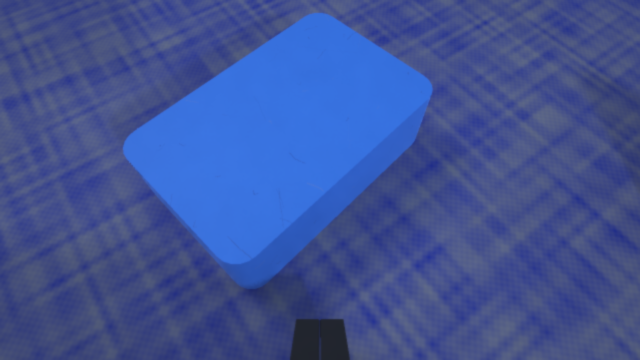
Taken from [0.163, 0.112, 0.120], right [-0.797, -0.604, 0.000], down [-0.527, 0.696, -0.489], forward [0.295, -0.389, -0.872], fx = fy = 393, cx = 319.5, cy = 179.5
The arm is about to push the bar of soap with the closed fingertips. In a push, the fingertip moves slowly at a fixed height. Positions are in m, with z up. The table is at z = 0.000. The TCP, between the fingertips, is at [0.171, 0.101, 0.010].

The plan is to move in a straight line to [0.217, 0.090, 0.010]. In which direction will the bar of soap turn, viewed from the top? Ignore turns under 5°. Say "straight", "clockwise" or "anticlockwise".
clockwise
